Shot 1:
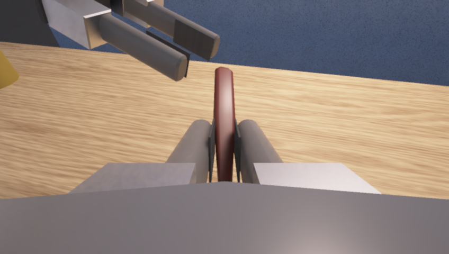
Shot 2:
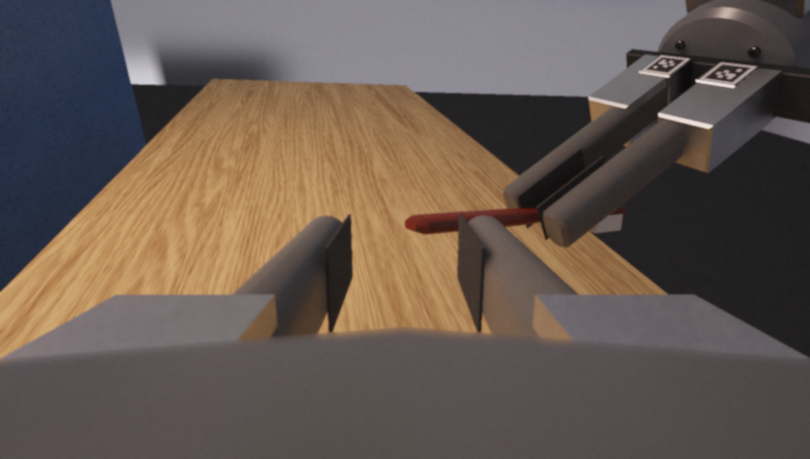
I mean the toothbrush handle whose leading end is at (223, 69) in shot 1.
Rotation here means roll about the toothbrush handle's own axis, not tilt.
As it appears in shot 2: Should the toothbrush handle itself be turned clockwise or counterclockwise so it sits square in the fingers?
clockwise
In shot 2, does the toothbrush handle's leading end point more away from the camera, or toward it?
toward
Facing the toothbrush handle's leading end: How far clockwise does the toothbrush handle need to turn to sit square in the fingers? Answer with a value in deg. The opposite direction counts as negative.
+15
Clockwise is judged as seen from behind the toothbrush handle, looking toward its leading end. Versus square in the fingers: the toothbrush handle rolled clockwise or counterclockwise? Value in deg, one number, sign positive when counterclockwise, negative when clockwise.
-15
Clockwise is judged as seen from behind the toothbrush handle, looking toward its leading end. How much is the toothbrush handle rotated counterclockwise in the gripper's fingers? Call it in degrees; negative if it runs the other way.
-15
